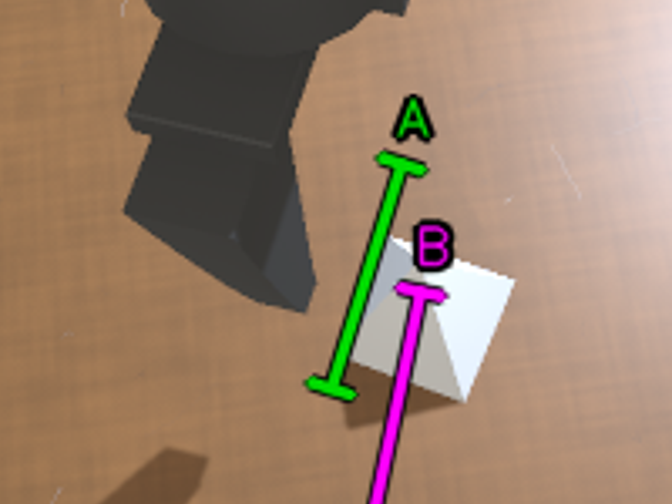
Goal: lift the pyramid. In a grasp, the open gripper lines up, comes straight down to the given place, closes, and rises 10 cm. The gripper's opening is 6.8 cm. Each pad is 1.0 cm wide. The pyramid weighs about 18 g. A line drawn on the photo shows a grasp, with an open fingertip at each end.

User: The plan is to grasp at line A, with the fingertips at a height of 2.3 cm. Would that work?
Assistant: No
